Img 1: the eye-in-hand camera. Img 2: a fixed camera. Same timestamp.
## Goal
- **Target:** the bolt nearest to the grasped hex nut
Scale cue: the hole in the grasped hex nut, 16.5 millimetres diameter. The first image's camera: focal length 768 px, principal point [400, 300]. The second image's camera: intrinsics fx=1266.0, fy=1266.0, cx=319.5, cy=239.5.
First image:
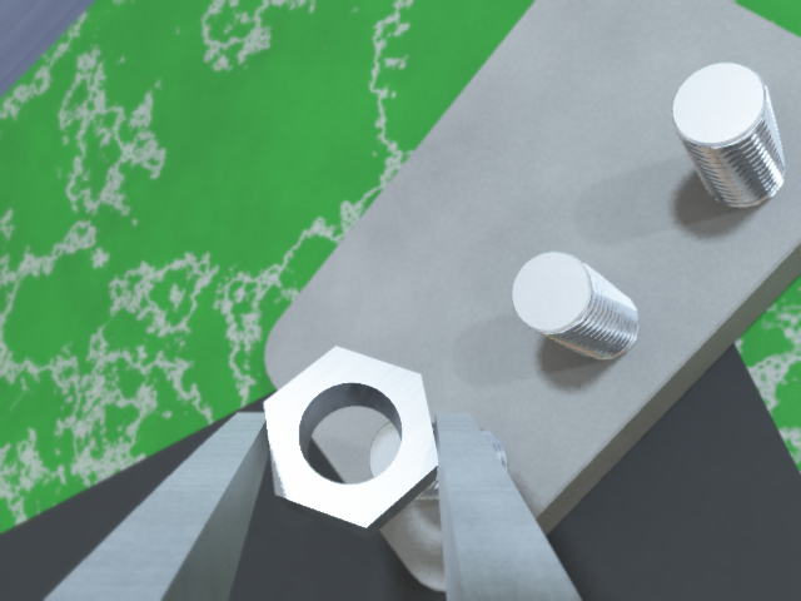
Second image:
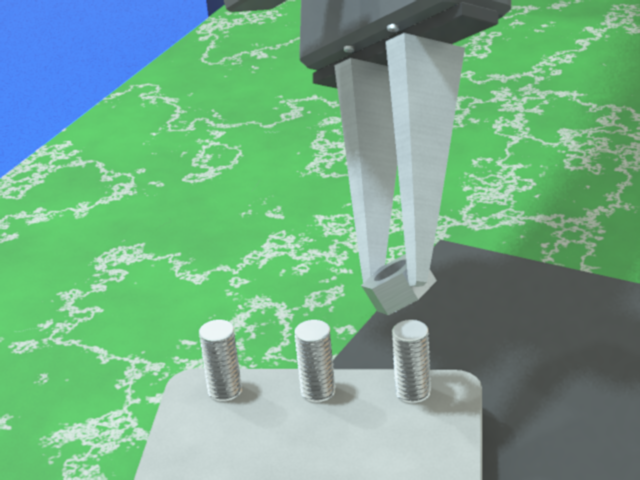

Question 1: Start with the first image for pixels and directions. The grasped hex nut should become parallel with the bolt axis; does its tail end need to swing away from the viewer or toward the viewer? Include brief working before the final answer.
Leading end at [355, 452]
10 mm back along its center line: [351, 438]
If it were straight, that would be at [320, 449]
The difference has a component of 24.3 px toward the viewer
At about 5.02 px/mm, that's 24.3 / 5.02 = 4.8 mm
Its tail end leans asin(4.8 / 10) = 29° that way, so its leading end points away from the viewer
So: Away
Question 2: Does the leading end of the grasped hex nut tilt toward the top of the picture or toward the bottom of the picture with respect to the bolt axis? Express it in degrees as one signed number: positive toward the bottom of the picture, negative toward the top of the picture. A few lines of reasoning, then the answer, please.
Leading end at [355, 452]
10 mm back along its center line: [351, 438]
If it were straight, that would be at [320, 449]
The difference has a component of 13.6 px toward the top of the picture
At about 6.26 px/mm, that's 13.6 / 6.26 = 2.2 mm
Its tail end leans asin(2.2 / 10) = 13° that way, so its leading end points toward the bottom of the picture
So: +13
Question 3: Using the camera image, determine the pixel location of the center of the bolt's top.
[401, 457]
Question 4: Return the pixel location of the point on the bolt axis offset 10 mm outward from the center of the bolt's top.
[373, 455]
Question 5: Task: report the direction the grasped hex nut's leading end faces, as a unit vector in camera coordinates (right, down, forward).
[0.00, 0.41, 0.91]
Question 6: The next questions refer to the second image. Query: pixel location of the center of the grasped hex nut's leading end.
[406, 296]
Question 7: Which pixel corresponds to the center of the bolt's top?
[410, 329]
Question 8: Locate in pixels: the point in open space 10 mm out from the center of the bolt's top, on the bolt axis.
[409, 310]
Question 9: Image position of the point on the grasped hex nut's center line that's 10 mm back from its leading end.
[394, 277]
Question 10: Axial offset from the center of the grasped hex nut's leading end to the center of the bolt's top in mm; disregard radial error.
17.1 mm
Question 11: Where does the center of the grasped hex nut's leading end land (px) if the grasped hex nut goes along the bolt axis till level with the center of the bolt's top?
[408, 329]
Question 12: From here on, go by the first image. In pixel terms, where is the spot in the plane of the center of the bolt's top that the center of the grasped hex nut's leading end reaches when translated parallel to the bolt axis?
[404, 455]
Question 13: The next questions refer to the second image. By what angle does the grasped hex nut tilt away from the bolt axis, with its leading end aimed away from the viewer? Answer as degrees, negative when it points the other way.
-16
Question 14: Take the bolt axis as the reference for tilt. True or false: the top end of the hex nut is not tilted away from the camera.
False
